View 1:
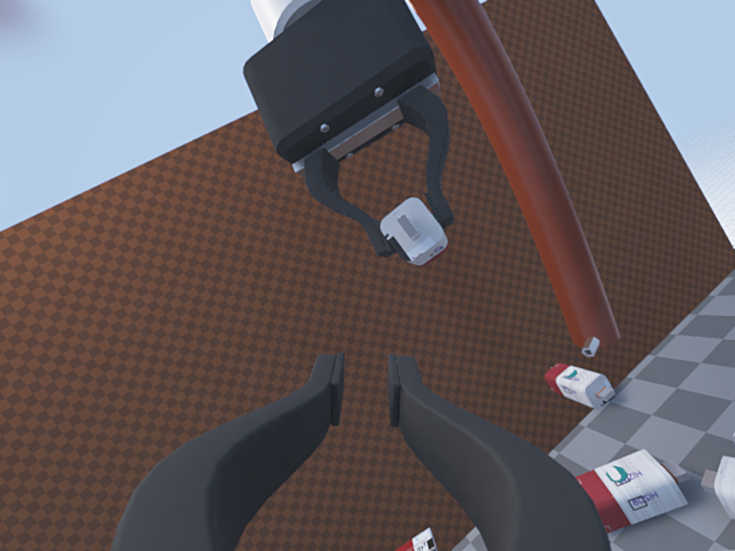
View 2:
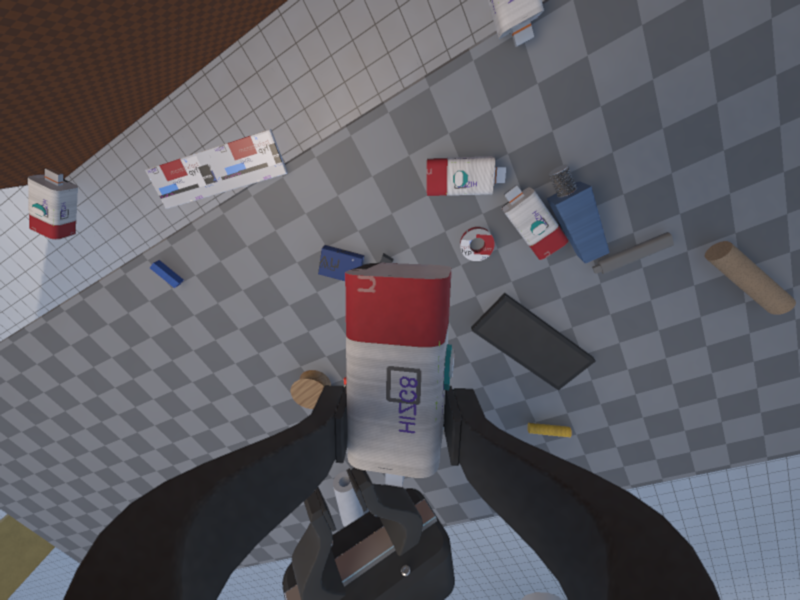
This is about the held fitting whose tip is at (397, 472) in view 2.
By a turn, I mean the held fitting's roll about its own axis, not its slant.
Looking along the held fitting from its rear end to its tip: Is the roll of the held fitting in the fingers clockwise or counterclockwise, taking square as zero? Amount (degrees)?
clockwise, 11°

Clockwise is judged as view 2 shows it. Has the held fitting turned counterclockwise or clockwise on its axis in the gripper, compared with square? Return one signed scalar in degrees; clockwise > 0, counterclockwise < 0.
+11

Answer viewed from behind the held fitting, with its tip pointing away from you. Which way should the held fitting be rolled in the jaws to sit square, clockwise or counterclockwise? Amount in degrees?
counterclockwise, 11°
